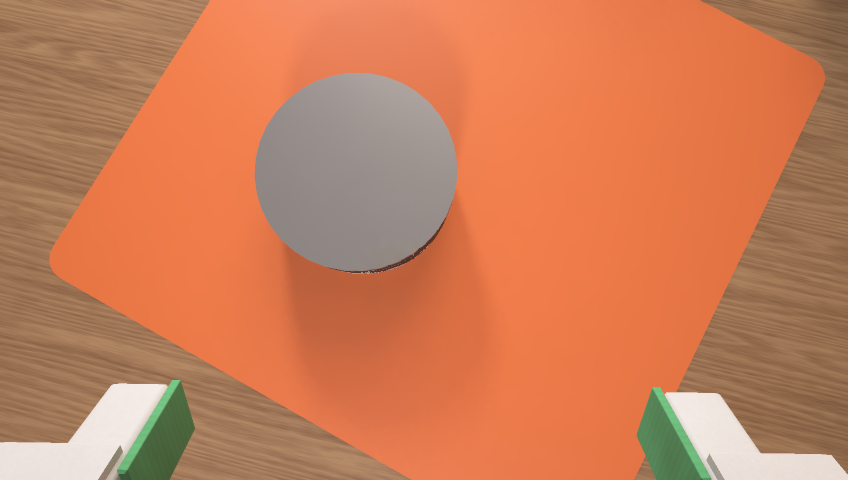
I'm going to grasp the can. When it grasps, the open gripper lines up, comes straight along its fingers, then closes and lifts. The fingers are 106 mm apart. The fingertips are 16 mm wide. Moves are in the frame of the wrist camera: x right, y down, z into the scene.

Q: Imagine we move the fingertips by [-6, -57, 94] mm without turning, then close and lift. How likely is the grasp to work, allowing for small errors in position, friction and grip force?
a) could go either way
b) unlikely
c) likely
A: b

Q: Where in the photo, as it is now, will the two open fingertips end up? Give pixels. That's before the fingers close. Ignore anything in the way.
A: [280, 194] and [530, 199]

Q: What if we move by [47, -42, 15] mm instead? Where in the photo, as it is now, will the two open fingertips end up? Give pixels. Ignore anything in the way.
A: [396, 226] and [795, 234]

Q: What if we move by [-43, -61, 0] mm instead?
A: [4, 140] and [459, 149]

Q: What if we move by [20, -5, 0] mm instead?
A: [273, 384] and [726, 391]

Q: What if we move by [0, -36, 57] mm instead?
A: [267, 245] and [570, 250]
